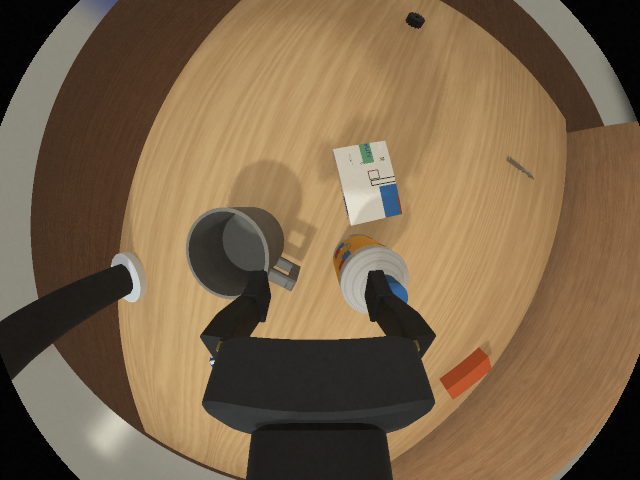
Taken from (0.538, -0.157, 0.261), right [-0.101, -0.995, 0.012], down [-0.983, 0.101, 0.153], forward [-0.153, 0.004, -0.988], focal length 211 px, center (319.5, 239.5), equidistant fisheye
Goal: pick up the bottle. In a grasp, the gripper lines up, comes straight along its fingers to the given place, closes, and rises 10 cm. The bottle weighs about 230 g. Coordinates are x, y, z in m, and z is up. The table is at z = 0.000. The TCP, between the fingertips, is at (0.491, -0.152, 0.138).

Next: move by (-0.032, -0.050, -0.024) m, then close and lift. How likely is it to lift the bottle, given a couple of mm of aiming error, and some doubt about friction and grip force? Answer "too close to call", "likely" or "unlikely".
likely
